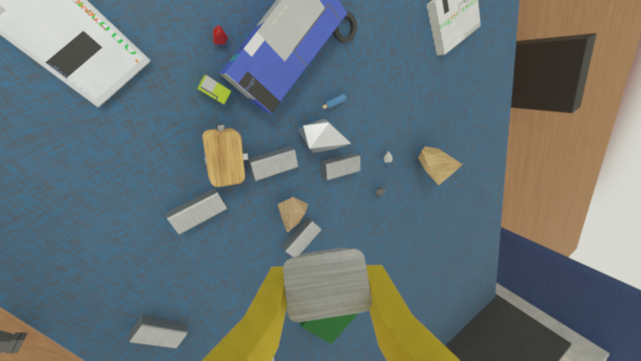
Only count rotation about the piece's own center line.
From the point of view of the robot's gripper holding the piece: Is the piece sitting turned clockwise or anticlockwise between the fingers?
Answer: anticlockwise
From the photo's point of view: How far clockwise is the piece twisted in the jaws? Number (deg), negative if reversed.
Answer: -7
